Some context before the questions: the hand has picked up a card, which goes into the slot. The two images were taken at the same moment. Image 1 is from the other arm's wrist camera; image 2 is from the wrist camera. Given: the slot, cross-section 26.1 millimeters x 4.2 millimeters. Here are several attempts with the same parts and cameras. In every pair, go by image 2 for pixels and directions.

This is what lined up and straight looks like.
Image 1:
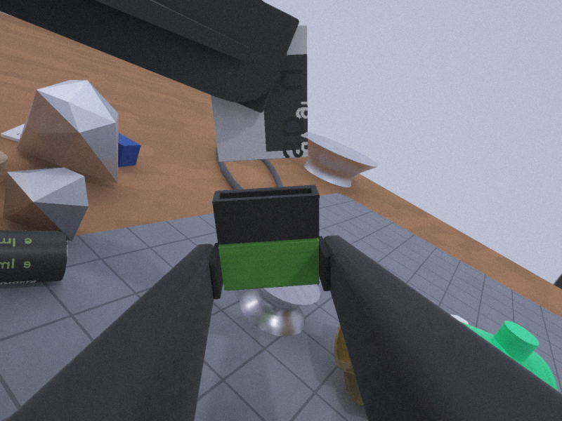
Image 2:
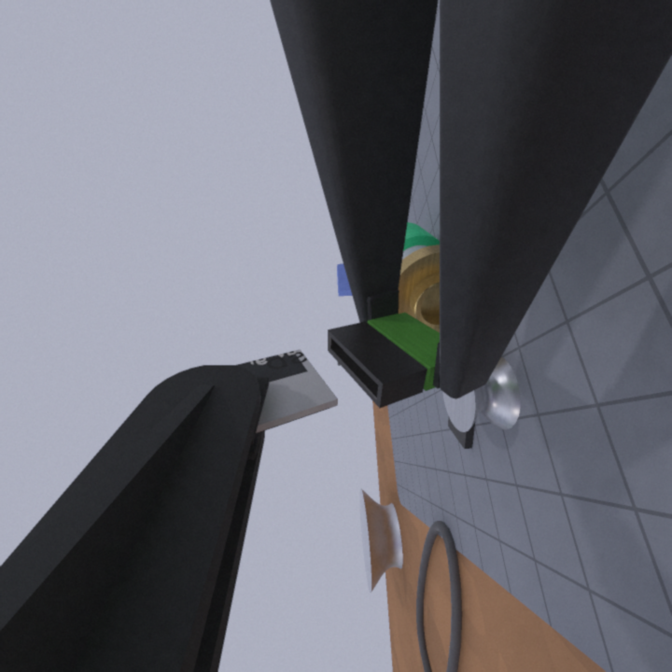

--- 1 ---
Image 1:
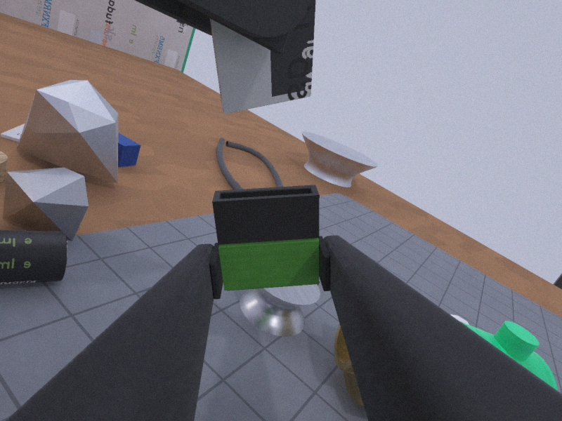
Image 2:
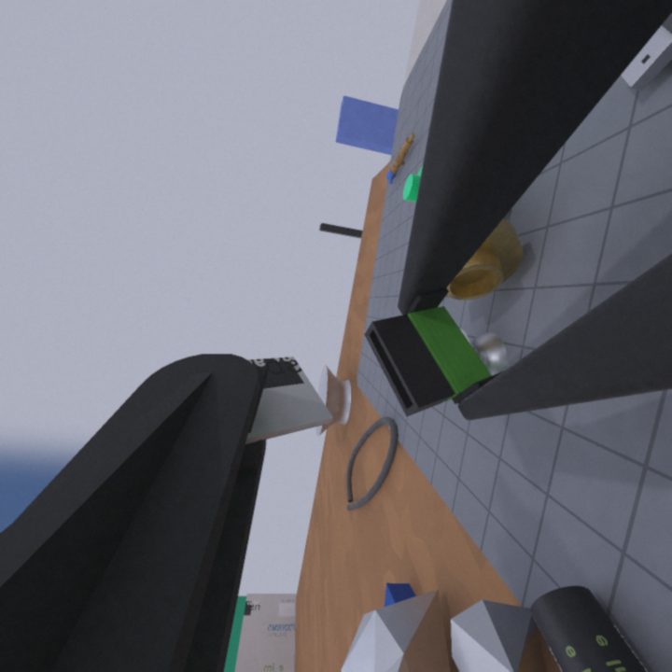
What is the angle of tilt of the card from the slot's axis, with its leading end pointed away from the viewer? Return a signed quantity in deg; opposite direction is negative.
18

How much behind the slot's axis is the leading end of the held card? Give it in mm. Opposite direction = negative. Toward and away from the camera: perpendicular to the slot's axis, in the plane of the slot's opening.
3.6
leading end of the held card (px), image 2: (311, 387)
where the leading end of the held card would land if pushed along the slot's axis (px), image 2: (382, 366)
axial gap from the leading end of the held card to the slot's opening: 24.2 mm

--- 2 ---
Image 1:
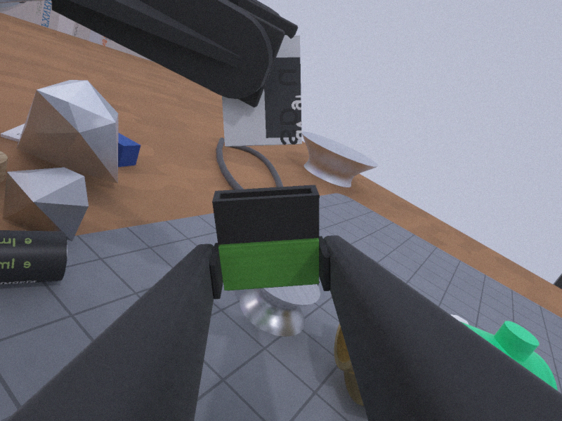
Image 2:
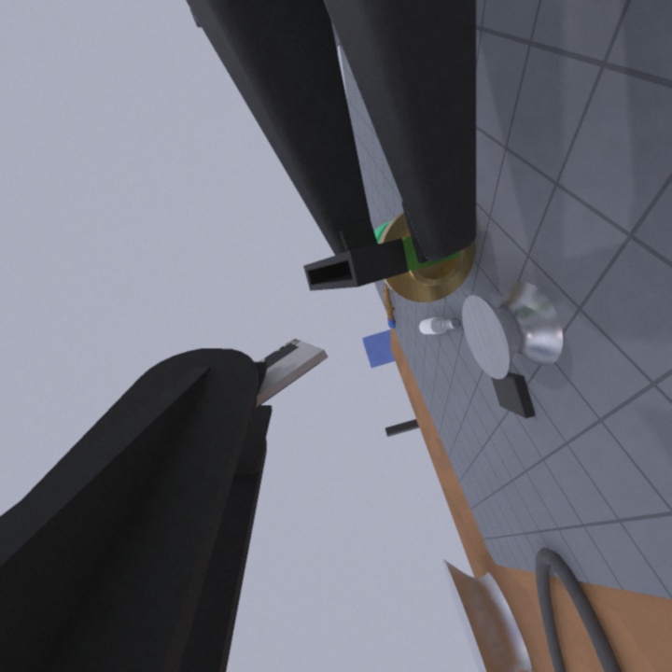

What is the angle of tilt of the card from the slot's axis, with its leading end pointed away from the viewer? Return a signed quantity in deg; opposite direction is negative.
-4

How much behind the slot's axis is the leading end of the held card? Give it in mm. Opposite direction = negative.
2.6
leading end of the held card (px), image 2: (309, 346)
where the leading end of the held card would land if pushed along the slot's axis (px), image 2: (340, 334)
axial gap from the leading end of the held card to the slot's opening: 9.3 mm

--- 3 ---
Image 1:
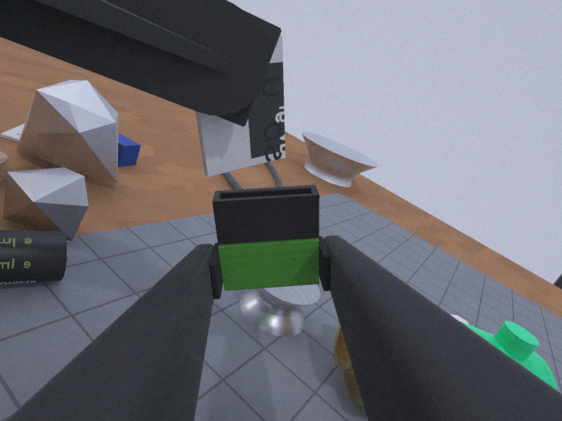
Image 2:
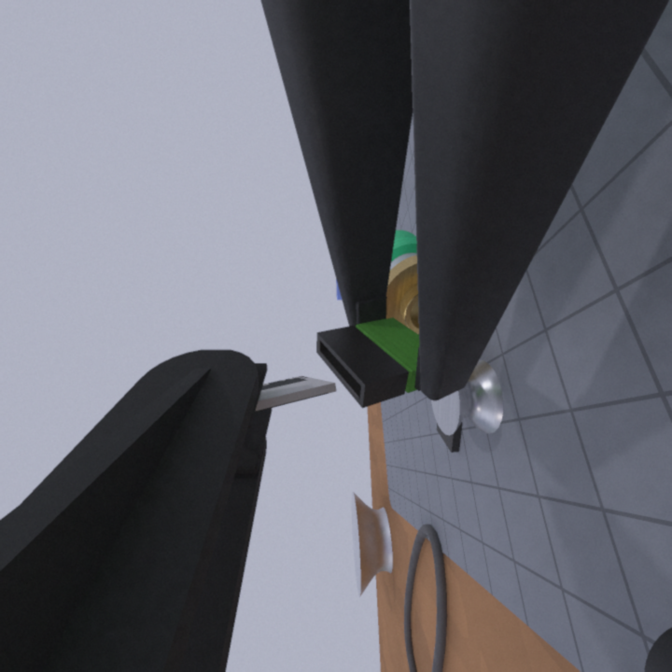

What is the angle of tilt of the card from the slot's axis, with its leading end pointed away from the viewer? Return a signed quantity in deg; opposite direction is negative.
1

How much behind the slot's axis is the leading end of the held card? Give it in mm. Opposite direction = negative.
-3.6
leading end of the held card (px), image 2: (317, 382)
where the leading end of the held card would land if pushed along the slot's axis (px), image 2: (344, 374)
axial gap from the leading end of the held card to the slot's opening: 8.3 mm
